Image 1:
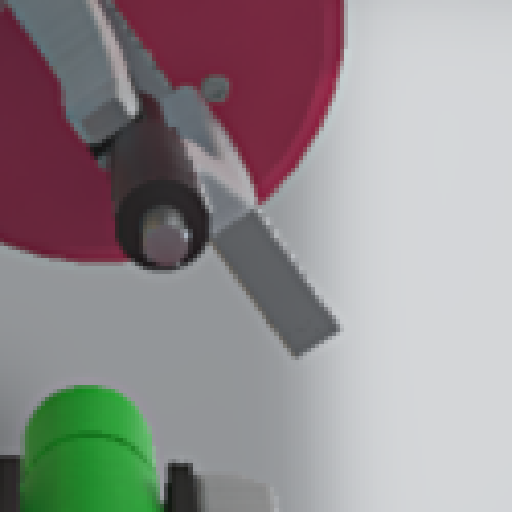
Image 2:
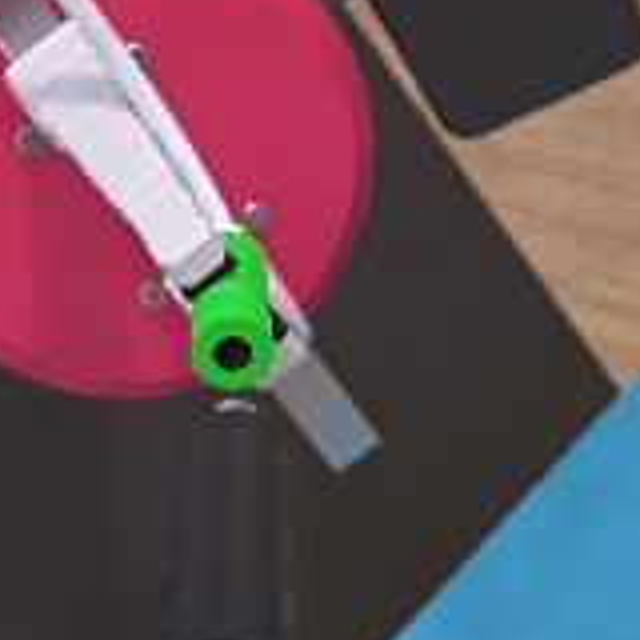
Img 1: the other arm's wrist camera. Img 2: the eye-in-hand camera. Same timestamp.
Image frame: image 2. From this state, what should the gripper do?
Swing the gripped insert's tail end 2.3° to the right, pivoting on its tip. Move the gripped insert 9.5 mm further from the camera. Then push it straight in.
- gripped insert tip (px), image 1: (166, 245)
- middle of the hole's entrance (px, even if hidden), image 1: (86, 444)
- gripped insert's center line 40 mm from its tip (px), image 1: (144, 142)
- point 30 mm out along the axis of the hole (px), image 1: (76, 287)
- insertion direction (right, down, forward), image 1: [-0.01, 0.21, -0.98]
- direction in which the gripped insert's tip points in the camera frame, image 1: [-0.03, 0.18, -0.98]
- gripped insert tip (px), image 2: (235, 417)
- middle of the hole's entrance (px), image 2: (232, 354)
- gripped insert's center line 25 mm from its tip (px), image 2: (226, 605)
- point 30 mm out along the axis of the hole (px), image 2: (237, 518)
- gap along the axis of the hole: 27.9 mm
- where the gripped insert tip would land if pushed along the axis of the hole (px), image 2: (231, 277)
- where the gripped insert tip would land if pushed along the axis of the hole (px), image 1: (202, 380)
